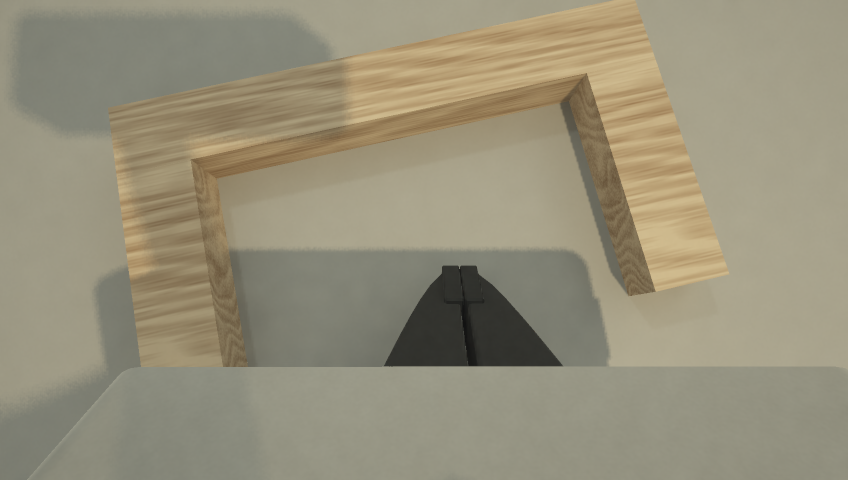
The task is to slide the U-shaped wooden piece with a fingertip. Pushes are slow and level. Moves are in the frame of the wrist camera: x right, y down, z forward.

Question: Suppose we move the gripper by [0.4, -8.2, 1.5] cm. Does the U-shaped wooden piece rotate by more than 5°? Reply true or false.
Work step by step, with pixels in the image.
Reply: The push goes from [458, 292] to [467, 29].
In the image, it goes mostly up.
The center of mass is at [400, 155].
The push's line passes right of the center of mass.
Pushing up, right of the center of mass, turns it counterclockwise.
Answer: true

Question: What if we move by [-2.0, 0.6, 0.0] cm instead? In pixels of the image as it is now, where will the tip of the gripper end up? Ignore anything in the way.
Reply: [389, 313]
